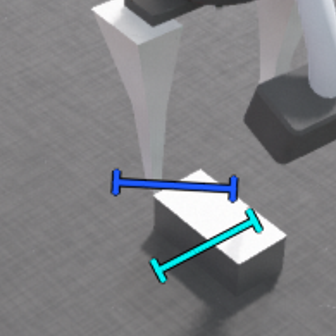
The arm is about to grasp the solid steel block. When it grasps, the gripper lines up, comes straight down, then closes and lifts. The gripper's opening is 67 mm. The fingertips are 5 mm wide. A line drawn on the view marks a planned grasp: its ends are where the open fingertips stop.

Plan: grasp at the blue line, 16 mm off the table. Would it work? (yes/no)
no
